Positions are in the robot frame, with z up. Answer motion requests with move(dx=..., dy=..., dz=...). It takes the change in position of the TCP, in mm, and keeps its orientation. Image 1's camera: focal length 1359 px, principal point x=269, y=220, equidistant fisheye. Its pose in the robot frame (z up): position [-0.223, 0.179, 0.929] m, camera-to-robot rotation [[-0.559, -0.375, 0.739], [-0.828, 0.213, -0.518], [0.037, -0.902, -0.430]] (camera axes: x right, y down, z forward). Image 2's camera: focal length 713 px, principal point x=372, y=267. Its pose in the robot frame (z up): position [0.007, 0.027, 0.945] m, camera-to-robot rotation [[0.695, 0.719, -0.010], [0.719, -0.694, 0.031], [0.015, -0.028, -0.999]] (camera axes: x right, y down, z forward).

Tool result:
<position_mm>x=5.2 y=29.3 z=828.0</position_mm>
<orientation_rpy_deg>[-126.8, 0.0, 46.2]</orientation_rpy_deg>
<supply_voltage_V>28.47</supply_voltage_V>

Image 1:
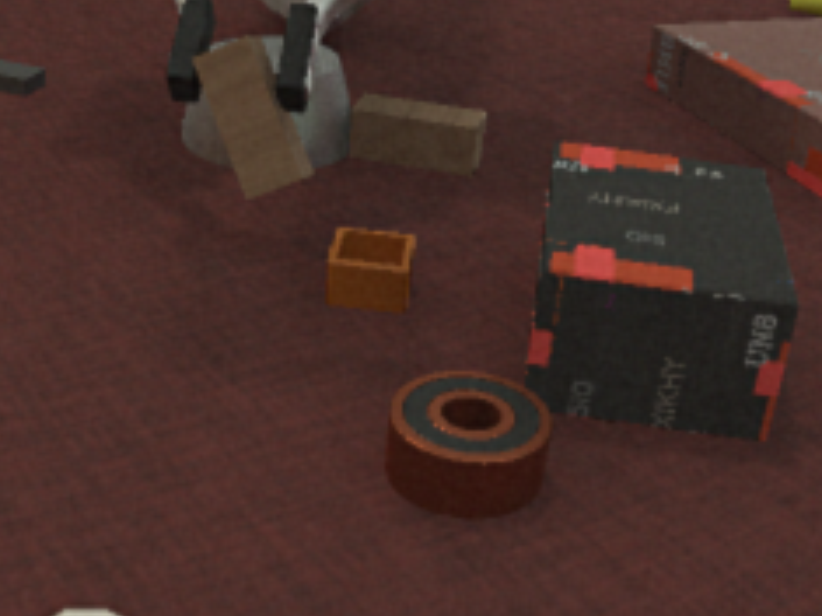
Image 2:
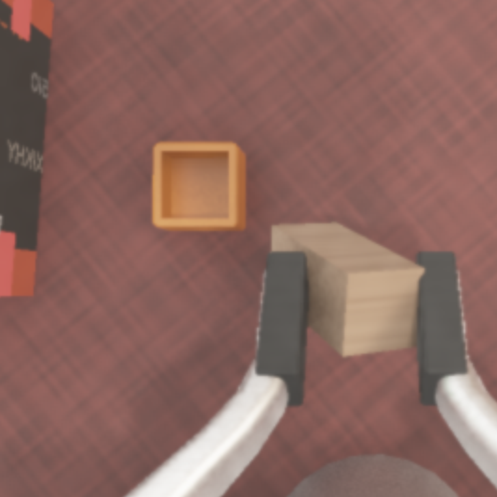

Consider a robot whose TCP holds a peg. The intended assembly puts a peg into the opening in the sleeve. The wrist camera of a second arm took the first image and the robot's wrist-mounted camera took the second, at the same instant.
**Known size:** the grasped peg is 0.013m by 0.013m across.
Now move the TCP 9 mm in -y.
move(dx=0.0, dy=-9.0, dz=0.0)
